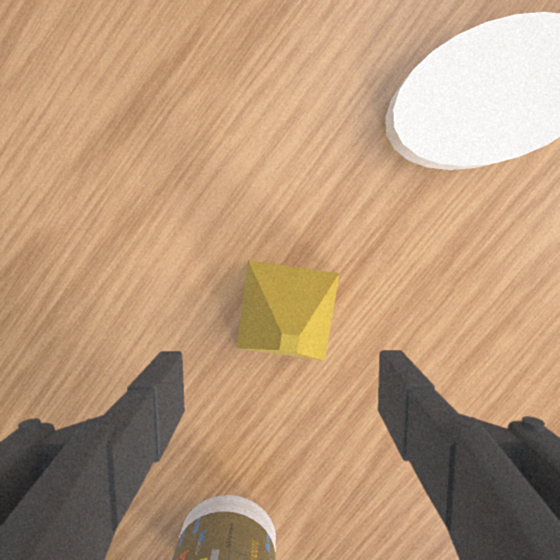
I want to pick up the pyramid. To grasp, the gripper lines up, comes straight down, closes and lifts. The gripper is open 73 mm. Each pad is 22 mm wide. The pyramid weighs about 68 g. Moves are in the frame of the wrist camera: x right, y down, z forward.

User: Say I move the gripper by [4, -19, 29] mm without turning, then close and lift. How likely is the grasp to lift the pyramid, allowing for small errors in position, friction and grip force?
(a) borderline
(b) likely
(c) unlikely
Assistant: a

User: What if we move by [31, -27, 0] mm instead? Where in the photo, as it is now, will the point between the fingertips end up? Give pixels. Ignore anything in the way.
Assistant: [364, 308]

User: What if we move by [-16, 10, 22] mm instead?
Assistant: [244, 393]
